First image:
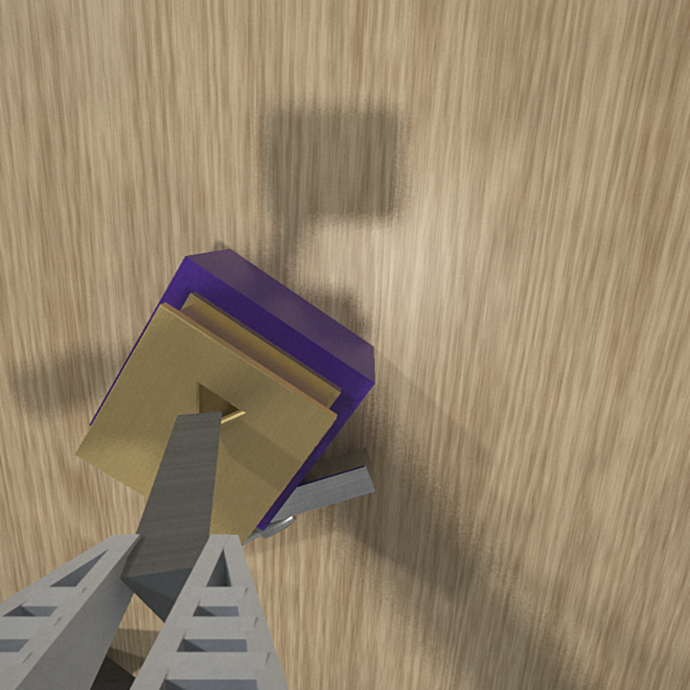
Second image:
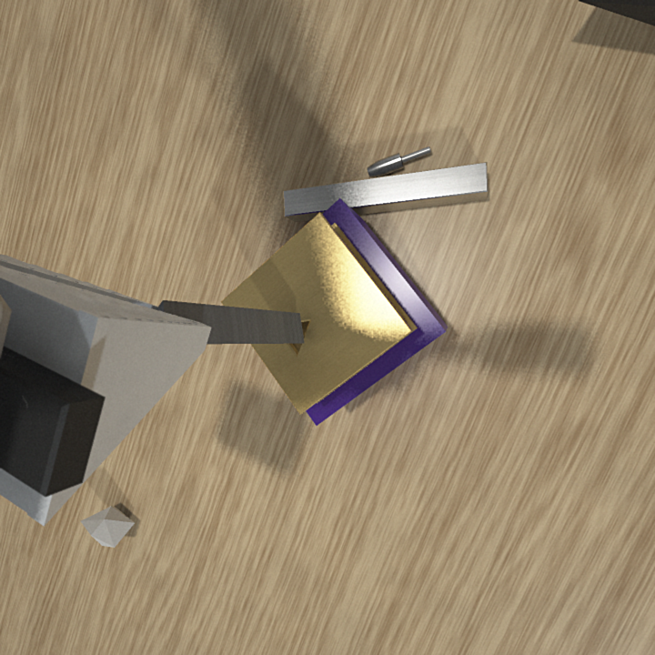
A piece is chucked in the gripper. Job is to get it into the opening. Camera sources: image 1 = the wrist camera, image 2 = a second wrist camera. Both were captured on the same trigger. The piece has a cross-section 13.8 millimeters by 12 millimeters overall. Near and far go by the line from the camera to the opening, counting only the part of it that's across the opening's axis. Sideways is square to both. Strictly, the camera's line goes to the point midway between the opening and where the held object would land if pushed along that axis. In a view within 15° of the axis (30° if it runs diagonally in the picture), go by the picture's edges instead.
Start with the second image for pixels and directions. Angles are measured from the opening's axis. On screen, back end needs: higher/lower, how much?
Lower, 6°
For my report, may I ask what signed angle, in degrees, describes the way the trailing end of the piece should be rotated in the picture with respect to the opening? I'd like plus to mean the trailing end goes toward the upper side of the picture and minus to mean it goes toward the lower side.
-6°
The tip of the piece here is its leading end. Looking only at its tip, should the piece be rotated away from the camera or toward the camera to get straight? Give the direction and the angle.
Away from the camera, 15°
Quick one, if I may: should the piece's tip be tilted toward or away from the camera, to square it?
Away
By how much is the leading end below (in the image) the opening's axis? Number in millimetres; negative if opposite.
-1.6
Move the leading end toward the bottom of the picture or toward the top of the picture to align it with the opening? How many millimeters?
Down, 1.6 mm
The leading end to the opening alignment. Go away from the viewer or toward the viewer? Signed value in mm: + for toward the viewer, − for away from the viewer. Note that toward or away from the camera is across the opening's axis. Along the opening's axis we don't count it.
-3.2
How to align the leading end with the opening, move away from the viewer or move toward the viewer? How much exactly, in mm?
Away, 3.2 mm
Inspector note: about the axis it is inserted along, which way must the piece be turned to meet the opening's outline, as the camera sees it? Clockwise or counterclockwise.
clockwise
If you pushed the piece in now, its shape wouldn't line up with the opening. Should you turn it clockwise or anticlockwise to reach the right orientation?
Turn it clockwise.
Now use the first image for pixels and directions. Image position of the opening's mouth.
(212, 409)
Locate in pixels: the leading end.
(201, 424)
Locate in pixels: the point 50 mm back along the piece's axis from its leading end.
(181, 517)
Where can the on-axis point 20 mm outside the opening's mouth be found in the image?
(189, 436)
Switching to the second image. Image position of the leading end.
(295, 329)
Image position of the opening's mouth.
(293, 333)
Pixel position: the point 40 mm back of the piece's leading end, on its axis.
(230, 327)
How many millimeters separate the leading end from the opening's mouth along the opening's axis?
5.6 mm
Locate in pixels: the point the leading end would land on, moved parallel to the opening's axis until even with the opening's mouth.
(299, 329)
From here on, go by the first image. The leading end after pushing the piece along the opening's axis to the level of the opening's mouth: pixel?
(207, 417)
